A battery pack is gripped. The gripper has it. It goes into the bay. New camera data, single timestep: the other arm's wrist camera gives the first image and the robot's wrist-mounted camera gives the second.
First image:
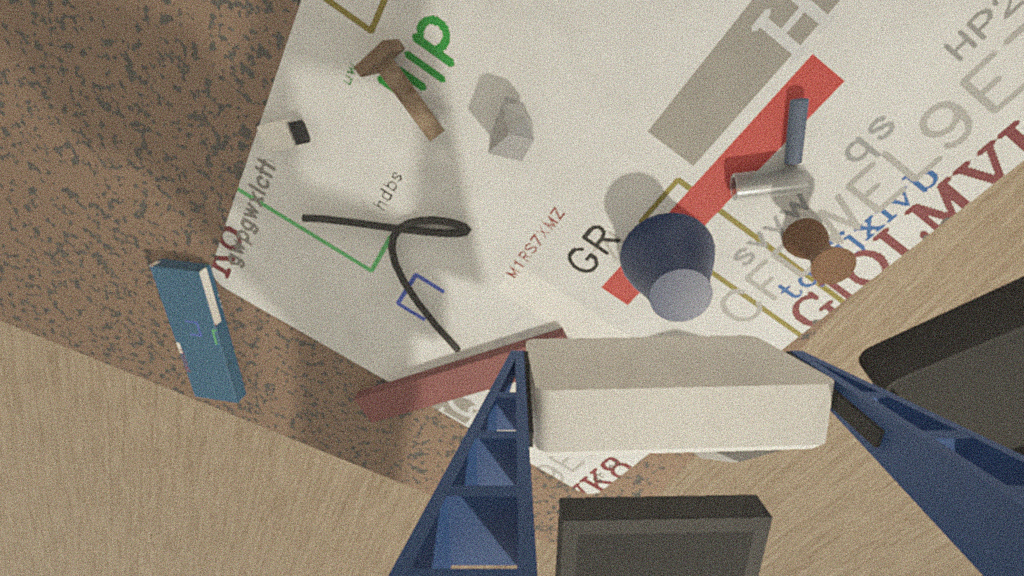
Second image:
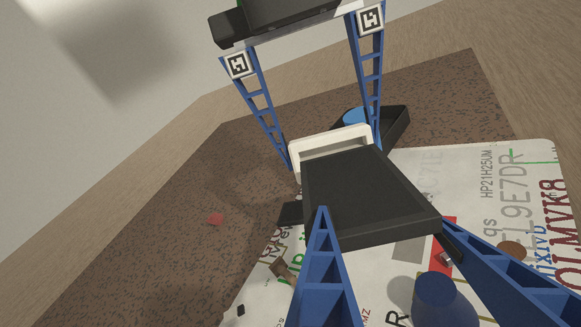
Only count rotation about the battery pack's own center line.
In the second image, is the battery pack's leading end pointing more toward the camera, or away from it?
Away
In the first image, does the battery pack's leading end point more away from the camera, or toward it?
Toward
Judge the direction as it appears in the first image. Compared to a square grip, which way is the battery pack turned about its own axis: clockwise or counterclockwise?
Clockwise
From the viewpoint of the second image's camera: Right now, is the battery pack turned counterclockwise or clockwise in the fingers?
Counterclockwise
